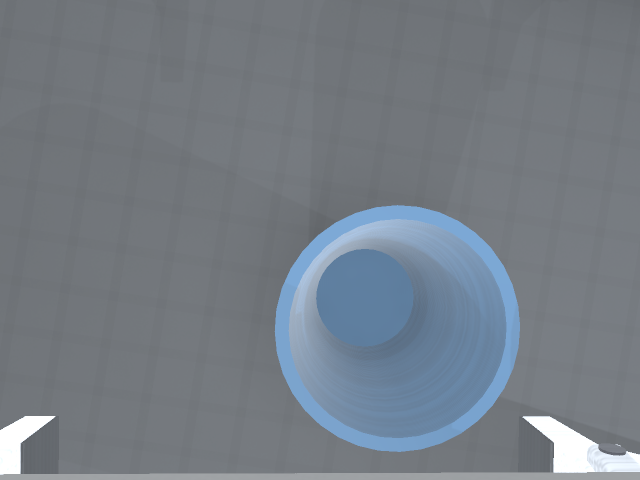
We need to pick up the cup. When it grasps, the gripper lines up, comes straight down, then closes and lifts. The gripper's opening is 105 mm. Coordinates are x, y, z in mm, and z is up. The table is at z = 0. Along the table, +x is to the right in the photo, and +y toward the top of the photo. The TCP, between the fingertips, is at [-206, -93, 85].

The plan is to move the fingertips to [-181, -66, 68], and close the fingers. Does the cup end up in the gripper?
Yes
